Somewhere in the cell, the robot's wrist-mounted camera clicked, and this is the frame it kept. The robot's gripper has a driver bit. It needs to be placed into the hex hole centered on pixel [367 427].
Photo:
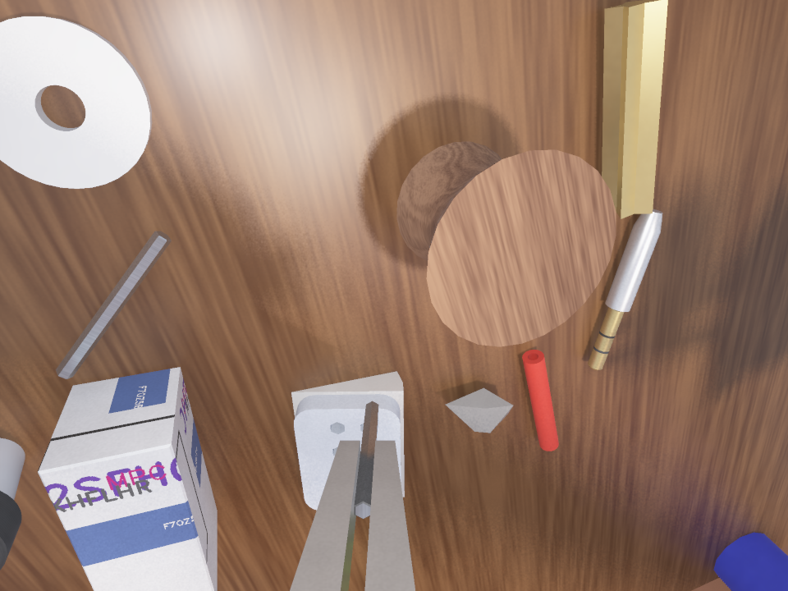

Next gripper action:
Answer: Tilt the driver bit's tail end 13.3° to the far side, pivoting on its tip. Move the driver bit 1.2 mm left and 10.2 mm to the far side. Then guide it straight in.
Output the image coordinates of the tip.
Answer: (372, 407)
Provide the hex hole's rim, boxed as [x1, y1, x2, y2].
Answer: [360, 422, 374, 433]
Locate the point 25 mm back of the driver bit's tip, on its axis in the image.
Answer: (369, 445)
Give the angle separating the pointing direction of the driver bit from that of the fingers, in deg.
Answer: 0.0
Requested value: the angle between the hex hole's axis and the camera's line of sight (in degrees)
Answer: 42.6
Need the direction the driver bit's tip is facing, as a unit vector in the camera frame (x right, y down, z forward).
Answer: [0.00, -0.25, 0.97]
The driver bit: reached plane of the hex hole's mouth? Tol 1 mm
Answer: yes
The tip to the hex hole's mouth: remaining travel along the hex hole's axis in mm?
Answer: 0.7 mm
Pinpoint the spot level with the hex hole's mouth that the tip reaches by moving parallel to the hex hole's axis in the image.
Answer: (372, 406)
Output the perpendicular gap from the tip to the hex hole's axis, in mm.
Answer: 10.3
